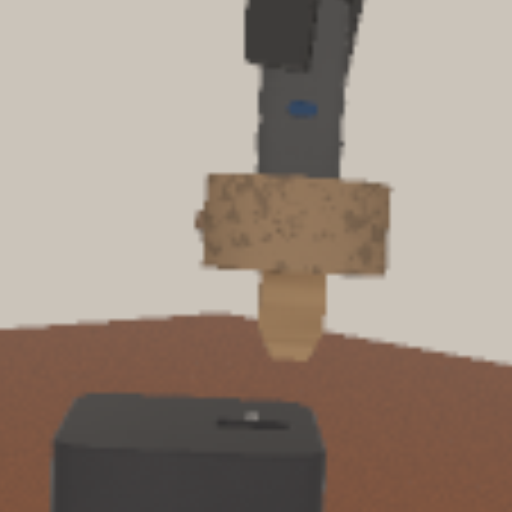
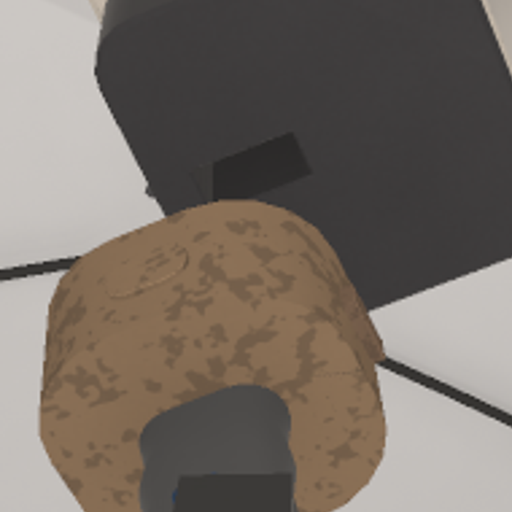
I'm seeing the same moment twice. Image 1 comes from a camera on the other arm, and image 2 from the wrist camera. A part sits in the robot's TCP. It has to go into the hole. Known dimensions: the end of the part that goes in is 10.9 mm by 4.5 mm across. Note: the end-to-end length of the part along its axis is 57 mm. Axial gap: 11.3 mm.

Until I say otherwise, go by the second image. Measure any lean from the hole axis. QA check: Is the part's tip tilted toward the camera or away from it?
The tip is tilted 5° toward the camera.

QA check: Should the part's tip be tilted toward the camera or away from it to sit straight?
The tip should be tilted 5° away from the camera.

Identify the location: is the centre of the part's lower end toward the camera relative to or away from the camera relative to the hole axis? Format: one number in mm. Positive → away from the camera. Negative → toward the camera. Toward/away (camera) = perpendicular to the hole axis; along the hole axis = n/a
+2.4

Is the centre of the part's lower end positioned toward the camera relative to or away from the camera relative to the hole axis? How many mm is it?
away, 2.4 mm

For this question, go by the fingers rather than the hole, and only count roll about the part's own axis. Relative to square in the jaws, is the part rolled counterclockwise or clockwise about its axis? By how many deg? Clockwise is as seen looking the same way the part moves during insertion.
counterclockwise, 21°

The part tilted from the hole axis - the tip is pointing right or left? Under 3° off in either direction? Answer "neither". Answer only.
neither

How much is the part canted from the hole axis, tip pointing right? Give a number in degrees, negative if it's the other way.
-2

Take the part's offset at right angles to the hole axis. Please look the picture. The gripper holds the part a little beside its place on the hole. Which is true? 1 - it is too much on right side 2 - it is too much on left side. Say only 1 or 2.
2

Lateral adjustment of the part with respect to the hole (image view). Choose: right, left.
Right

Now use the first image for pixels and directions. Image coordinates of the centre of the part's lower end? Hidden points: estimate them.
(289, 359)

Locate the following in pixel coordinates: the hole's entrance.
(252, 424)

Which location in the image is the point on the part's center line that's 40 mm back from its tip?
(301, 110)

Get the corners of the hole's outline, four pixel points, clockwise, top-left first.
(215, 419), (288, 422), (289, 429), (215, 426)

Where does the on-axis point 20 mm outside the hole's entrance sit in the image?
(257, 304)

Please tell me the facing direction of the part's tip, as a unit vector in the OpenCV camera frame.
[-0.05, 0.99, 0.16]

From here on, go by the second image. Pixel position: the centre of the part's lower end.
(206, 244)

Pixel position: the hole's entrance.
(252, 173)

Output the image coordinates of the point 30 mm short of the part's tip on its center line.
(215, 443)

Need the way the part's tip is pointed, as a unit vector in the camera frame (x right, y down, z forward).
[-0.10, -0.45, 0.89]

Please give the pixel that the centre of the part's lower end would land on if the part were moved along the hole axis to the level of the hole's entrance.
(207, 192)

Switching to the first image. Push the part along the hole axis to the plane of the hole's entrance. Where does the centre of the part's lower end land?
(285, 425)

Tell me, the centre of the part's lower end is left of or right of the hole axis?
right
